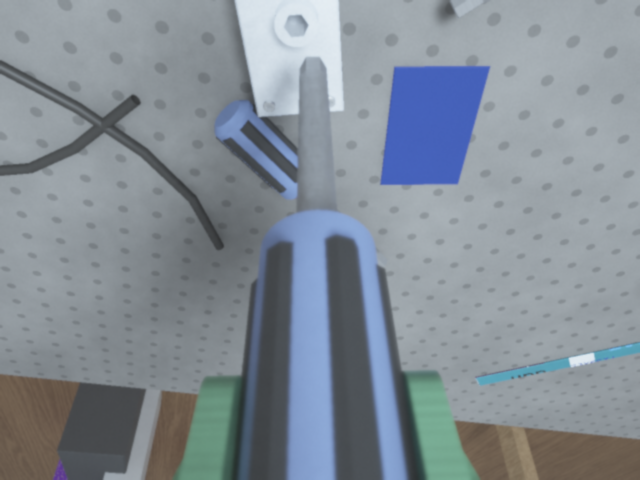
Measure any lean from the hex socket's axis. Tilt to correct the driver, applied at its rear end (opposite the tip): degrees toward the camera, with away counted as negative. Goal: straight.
-4°
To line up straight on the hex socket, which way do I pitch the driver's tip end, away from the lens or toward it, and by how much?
Toward the lens, 4°
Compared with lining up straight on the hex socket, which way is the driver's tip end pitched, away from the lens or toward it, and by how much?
Away from the lens, 4°
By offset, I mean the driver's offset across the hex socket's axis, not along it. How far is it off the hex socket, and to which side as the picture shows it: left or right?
6 mm to the right
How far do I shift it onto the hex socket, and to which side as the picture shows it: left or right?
6 mm to the left
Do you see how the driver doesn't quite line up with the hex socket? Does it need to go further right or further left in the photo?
It needs to go further left.
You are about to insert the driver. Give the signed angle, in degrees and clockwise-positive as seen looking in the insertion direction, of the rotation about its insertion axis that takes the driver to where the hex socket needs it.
-4°
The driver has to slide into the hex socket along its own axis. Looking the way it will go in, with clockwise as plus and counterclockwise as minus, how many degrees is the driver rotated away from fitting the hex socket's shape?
+4°
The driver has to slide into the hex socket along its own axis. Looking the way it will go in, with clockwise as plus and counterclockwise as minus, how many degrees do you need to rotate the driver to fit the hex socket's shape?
-4°
